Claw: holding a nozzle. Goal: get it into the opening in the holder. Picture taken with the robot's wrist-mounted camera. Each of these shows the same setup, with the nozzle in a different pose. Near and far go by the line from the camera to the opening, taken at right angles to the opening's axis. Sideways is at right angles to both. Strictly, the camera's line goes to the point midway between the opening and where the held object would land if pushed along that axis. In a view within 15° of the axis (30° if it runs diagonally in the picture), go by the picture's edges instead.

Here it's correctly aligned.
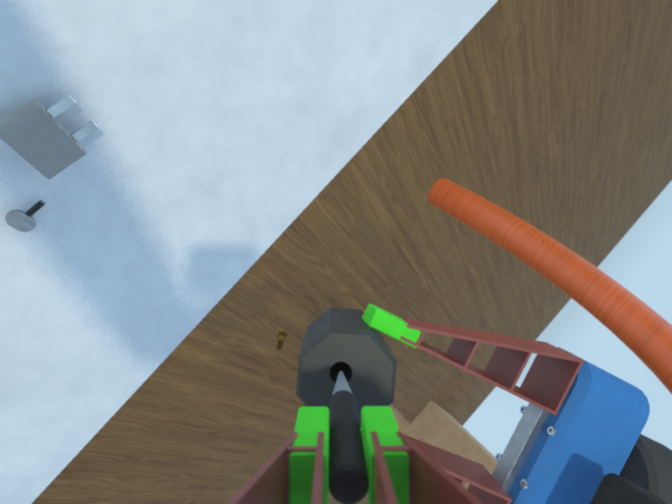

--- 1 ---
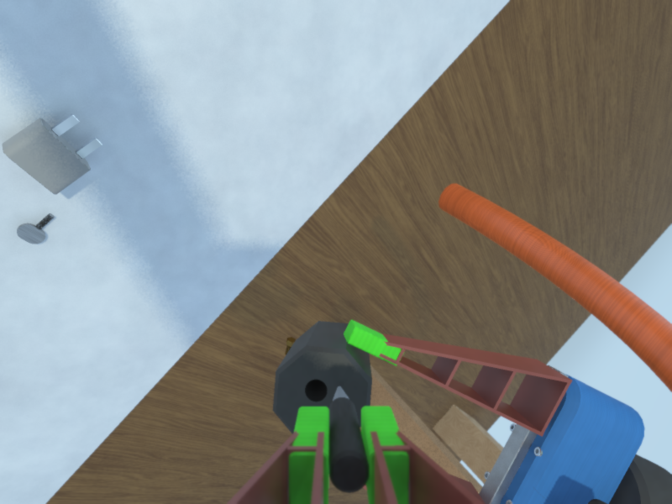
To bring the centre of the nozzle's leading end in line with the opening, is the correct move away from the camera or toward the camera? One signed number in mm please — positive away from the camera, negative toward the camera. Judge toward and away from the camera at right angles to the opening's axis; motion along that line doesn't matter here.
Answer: 4.2
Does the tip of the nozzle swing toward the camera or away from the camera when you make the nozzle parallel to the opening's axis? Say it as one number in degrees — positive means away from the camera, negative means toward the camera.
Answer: -7
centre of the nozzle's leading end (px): [339, 388]

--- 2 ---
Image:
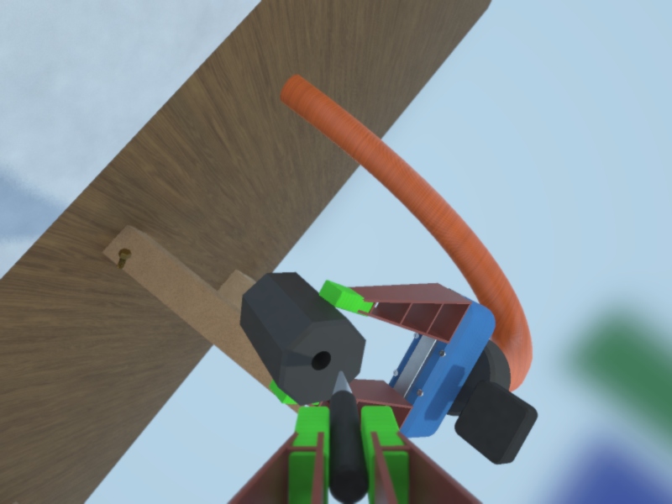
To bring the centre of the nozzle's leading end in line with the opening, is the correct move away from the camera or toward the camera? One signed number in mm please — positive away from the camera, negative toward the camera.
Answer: -3.4
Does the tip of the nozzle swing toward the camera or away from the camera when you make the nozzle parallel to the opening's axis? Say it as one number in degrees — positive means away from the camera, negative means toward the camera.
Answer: -32
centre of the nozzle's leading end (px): [340, 373]

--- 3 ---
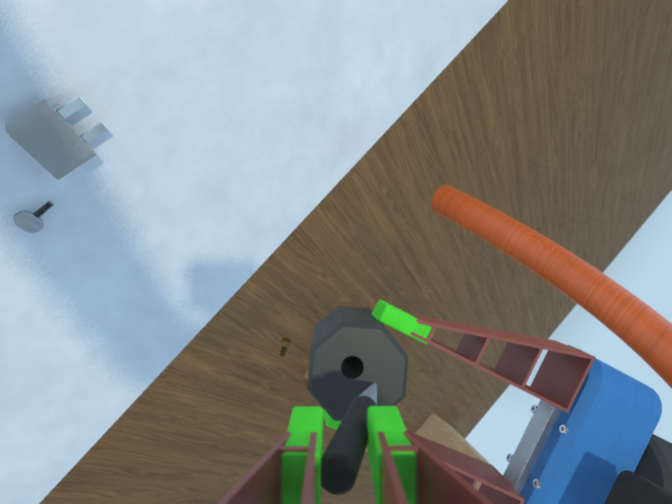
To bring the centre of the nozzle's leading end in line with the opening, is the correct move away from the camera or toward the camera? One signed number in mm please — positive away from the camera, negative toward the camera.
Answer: -10.7
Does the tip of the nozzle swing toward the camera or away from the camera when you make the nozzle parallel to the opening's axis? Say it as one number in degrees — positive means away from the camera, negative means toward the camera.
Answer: -6
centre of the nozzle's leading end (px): [374, 384]

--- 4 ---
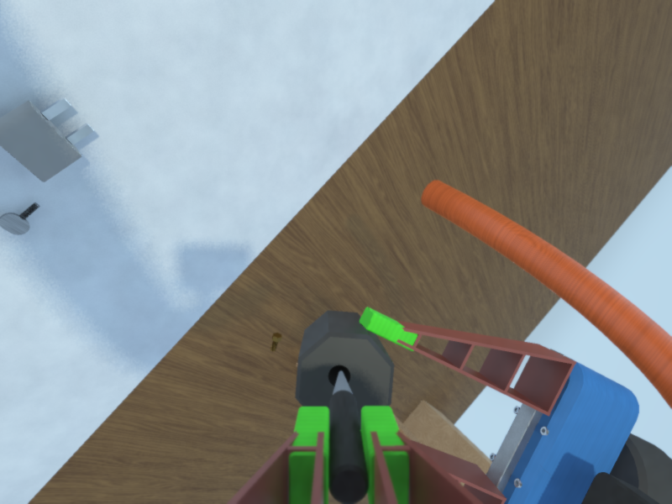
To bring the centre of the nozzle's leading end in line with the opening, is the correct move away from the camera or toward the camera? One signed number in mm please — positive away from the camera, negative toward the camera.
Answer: 2.3
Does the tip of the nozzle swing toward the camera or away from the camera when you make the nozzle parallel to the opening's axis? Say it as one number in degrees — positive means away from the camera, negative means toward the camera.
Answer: 0
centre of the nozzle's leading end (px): [340, 373]

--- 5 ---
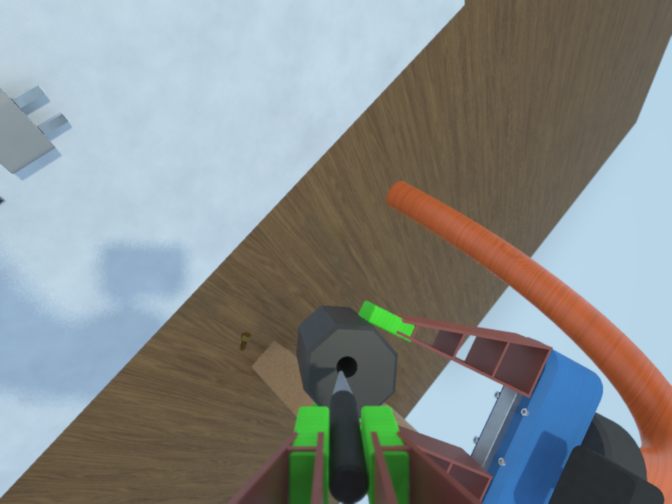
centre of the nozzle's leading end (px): [340, 373]

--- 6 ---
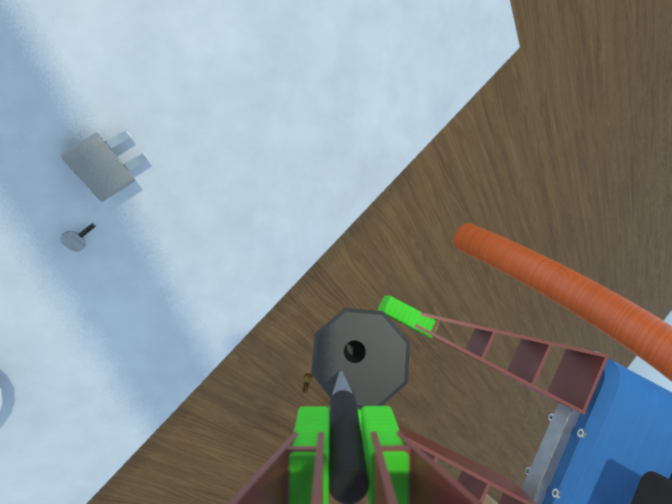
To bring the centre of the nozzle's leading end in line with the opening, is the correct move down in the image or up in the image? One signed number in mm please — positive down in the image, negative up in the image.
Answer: -9.7
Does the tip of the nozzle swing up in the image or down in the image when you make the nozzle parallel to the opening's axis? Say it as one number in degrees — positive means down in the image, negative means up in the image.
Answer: 10
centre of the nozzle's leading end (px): [340, 373]

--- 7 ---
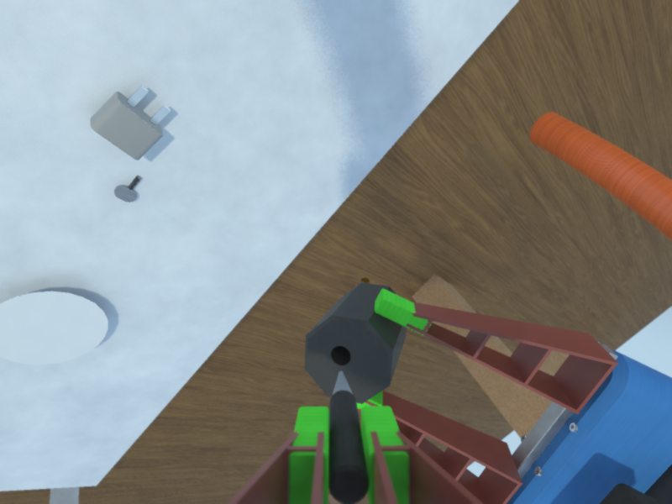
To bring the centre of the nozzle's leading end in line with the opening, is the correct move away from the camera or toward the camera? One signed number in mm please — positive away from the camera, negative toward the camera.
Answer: 3.1
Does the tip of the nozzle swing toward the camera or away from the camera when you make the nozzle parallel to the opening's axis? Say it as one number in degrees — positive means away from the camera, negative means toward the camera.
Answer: -18
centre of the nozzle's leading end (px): [340, 373]
